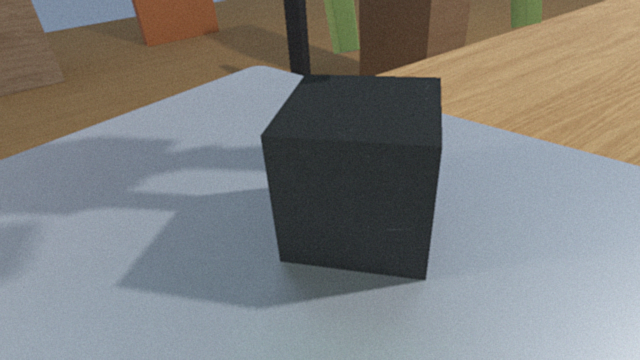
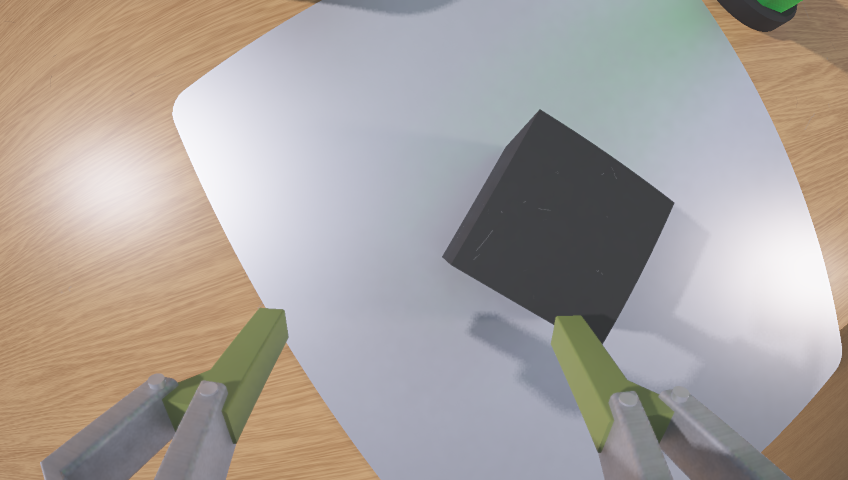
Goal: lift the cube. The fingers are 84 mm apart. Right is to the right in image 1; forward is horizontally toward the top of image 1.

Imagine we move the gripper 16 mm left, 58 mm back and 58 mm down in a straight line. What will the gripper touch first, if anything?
The cube
